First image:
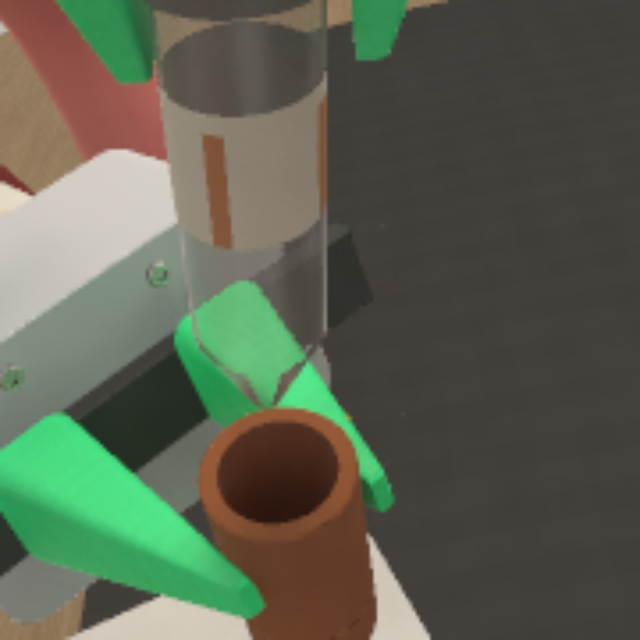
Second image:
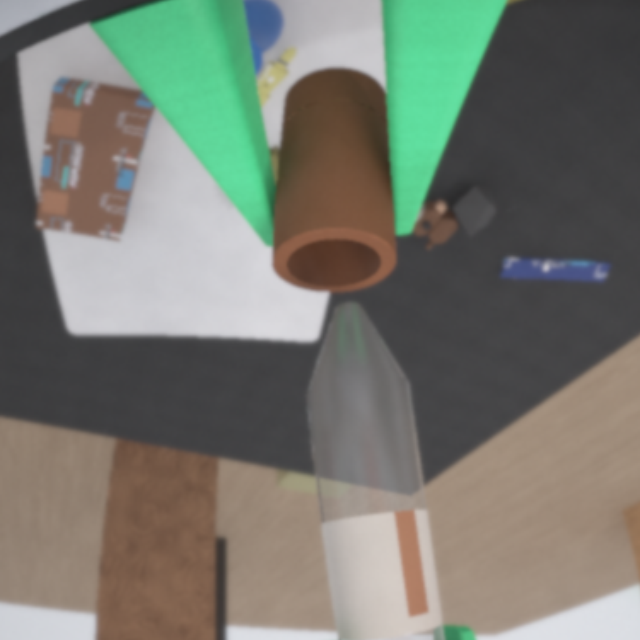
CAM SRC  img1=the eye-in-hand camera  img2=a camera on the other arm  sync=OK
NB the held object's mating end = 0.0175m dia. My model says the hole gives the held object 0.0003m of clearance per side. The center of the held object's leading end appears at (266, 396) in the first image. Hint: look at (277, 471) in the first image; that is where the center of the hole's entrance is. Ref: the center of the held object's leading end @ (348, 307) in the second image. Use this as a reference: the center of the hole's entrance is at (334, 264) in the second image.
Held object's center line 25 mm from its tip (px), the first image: (256, 272)
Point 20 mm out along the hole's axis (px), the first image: (257, 387)
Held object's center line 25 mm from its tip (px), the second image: (364, 443)
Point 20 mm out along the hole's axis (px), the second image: (335, 358)
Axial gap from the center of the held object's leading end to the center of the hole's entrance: 11.8 mm
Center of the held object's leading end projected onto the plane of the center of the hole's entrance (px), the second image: (347, 252)
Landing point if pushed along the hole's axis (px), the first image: (277, 444)
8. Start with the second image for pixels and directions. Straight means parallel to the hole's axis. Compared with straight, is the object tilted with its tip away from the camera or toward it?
It's tilted with its tip toward the camera.
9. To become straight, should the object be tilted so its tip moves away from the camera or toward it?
It should be tilted so its tip moves away from the camera.
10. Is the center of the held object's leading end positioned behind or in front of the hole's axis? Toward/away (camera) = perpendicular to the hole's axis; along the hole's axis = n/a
In front
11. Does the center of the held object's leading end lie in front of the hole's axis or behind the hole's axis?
In front
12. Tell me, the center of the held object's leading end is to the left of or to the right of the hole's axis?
Right
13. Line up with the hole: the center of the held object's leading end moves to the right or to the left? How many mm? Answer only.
2.5 mm left
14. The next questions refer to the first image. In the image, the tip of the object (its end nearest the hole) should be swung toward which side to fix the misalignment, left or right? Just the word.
right
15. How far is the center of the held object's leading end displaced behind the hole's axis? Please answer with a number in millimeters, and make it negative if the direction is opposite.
4.7
